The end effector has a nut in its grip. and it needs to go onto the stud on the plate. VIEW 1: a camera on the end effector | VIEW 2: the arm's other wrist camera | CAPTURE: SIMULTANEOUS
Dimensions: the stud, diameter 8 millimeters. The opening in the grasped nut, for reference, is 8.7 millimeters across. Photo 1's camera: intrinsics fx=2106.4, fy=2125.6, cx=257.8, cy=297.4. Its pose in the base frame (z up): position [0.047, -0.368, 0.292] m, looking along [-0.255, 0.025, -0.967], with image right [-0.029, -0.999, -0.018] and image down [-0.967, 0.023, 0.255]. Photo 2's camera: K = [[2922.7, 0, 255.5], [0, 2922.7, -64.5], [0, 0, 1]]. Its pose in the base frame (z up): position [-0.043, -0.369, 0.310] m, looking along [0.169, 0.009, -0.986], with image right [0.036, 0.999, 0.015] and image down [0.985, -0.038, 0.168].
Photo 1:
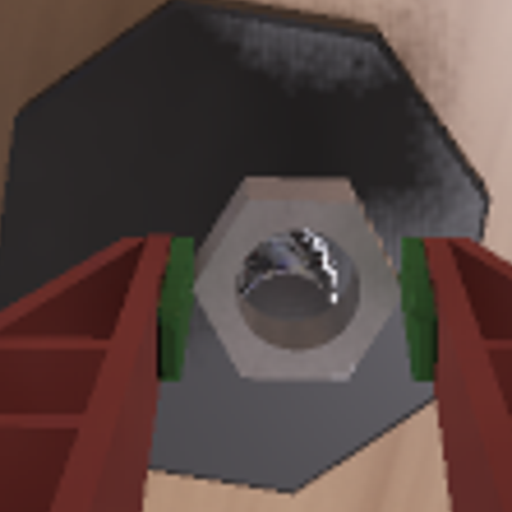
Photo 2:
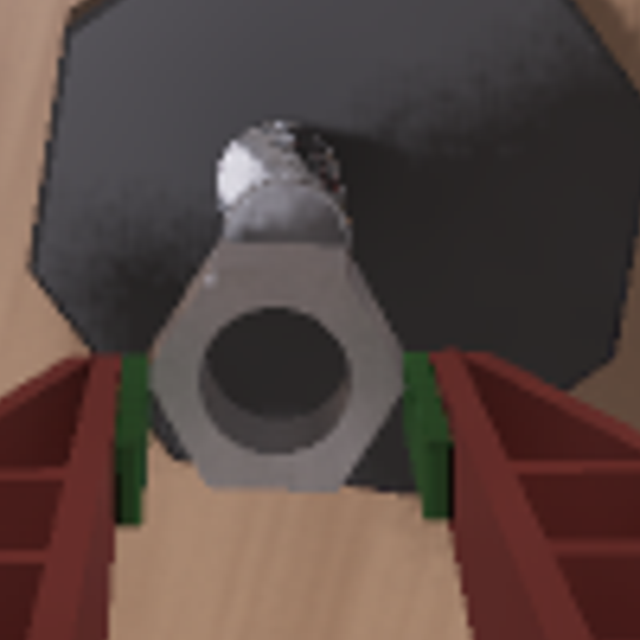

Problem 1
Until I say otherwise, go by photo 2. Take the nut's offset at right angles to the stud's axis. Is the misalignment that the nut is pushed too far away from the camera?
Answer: Yes
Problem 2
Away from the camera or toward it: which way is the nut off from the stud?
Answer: away
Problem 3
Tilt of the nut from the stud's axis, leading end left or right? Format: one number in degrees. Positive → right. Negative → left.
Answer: 3
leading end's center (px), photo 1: (293, 264)
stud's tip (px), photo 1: (286, 320)
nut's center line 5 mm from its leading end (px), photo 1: (296, 283)
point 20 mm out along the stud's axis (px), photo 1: (285, 401)
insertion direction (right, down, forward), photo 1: [0.02, -0.26, 0.97]
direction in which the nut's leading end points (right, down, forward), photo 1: [-0.04, -0.29, 0.96]
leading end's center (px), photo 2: (278, 348)
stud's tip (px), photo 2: (284, 241)
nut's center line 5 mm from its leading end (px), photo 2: (276, 372)
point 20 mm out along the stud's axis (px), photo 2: (293, 343)
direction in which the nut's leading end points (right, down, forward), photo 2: [0.04, -0.13, 0.99]
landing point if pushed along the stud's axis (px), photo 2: (277, 327)
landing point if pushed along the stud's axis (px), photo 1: (293, 250)
